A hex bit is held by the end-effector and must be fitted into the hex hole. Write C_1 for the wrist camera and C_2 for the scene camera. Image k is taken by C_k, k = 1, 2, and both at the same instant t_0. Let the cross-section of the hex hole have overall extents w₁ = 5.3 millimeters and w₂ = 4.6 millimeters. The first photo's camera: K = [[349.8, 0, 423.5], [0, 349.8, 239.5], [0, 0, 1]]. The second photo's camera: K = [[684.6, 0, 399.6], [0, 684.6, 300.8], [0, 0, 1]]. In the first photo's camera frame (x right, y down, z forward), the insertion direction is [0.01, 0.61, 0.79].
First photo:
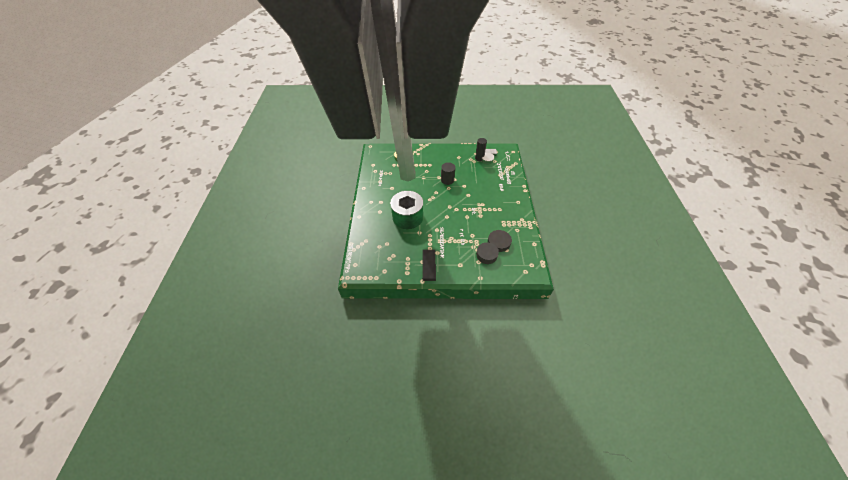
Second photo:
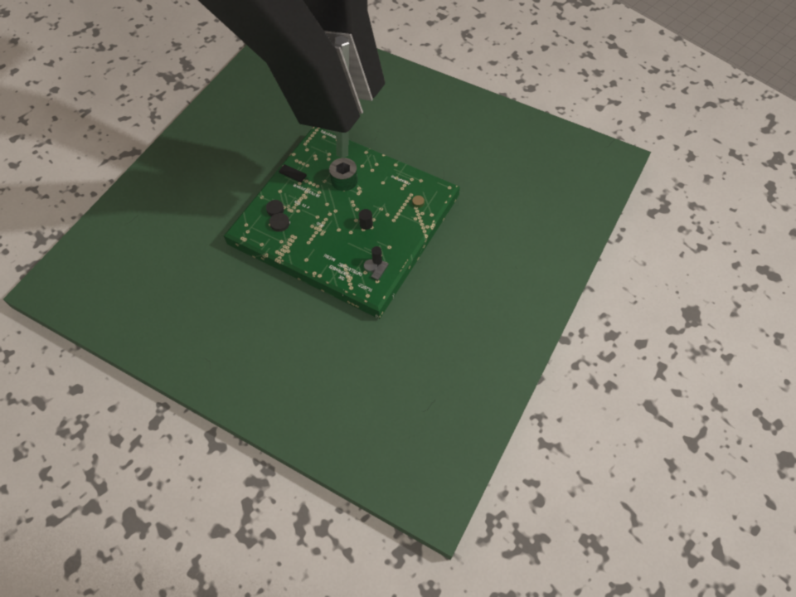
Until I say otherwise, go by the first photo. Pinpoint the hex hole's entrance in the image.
[406, 202]
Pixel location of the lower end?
[408, 176]
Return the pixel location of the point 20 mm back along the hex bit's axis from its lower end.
[397, 105]
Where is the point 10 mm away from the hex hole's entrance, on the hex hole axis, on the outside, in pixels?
[405, 175]
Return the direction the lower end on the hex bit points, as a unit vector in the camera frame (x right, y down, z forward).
[0.08, 0.65, 0.76]
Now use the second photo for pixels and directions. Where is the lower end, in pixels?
[342, 153]
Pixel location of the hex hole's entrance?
[342, 168]
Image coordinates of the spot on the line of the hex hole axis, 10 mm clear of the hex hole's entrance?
[340, 147]
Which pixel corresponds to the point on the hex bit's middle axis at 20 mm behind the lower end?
[342, 106]
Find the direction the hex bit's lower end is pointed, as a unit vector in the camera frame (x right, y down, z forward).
[-0.07, 0.52, 0.85]
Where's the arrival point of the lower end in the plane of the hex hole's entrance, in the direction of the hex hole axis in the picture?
[344, 170]
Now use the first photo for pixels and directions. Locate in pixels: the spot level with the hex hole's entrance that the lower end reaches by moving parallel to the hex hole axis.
[409, 199]
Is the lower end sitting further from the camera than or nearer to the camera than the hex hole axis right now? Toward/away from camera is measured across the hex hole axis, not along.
further
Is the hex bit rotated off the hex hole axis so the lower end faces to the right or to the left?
right
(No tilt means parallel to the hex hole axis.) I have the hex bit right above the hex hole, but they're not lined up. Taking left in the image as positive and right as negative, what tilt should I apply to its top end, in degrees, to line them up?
-4°
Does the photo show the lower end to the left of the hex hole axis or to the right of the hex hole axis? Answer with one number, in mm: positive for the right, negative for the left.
1
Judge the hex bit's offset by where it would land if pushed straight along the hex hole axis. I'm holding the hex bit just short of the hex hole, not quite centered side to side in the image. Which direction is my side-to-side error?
Rightward.
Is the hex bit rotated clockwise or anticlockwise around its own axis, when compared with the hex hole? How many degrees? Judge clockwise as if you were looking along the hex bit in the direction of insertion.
1 degree anticlockwise
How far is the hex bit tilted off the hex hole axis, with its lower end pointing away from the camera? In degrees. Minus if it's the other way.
-3
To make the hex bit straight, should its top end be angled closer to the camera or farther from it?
It should be angled closer to the camera.
